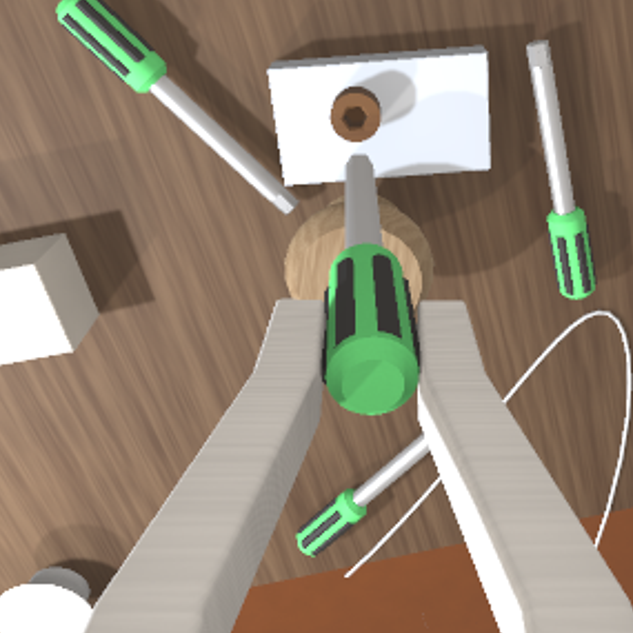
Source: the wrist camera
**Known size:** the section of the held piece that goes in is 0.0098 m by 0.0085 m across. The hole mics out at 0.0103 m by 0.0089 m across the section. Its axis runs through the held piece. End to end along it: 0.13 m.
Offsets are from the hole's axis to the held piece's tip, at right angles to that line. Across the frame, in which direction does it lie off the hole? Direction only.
right

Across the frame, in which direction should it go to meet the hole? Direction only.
left

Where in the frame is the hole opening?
(355, 118)

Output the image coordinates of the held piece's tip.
(359, 165)

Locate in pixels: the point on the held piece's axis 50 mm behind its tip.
(362, 220)

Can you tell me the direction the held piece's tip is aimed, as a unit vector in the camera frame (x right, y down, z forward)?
[-0.09, -0.40, 0.91]

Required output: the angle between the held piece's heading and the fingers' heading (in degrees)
13°

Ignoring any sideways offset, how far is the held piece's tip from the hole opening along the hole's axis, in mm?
Unclear at this size: about 51 to 83 mm. A closer look would help.

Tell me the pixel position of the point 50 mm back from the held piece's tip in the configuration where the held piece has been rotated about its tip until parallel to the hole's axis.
(354, 221)

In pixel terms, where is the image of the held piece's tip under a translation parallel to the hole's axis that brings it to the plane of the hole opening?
(362, 119)

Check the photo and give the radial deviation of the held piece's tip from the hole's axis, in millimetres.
3.1 mm

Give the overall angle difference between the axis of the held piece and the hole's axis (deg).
3°
